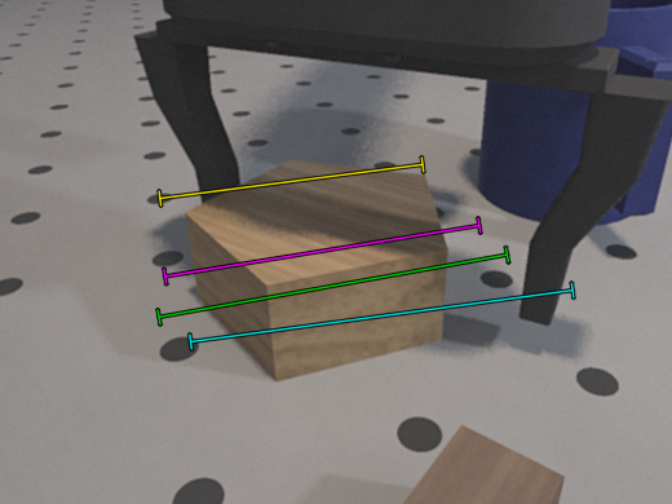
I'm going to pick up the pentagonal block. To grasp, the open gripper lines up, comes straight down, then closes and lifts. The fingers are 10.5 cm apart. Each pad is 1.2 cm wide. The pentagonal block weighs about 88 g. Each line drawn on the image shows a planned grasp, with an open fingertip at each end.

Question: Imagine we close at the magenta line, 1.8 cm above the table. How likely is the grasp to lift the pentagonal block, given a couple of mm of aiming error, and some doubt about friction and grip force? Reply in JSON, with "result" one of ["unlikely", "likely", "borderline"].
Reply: {"result": "likely"}
